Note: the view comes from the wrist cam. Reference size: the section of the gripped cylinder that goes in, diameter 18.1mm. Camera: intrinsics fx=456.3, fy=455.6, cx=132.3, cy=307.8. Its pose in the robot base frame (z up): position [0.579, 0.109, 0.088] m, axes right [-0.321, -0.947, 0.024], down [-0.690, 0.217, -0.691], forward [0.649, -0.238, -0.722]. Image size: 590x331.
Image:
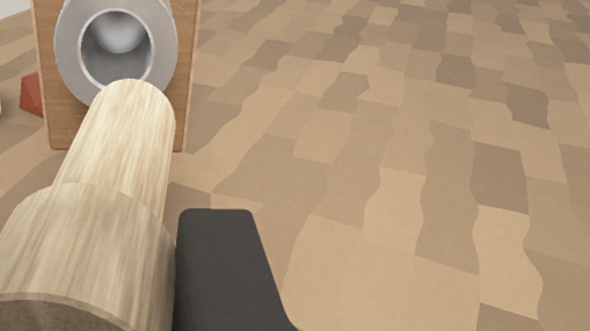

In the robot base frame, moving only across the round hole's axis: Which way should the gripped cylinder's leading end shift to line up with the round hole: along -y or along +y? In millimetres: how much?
+y, 3.8 mm
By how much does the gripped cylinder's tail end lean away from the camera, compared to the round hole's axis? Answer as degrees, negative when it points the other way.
-1
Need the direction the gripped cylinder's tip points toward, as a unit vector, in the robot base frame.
[0.90, -0.44, -0.02]
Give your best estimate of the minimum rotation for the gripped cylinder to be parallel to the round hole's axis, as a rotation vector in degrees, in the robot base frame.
[0, -1, 8]
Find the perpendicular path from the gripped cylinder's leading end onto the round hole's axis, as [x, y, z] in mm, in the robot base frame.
[1.3, 3.8, 0.7]
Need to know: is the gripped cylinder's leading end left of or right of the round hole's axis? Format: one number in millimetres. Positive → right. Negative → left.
4.0
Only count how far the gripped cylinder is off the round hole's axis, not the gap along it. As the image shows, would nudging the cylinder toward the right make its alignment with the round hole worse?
Yes
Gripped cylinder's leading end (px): [131, 125]
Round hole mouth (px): [116, 52]
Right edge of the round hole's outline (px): [151, 54]
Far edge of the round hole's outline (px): [115, 89]
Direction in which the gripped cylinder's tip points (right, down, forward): [0.13, -0.70, 0.70]
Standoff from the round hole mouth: 42.0 mm
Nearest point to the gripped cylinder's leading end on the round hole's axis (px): [112, 121]
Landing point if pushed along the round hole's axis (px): [131, 56]
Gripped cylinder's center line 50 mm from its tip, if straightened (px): [133, 295]
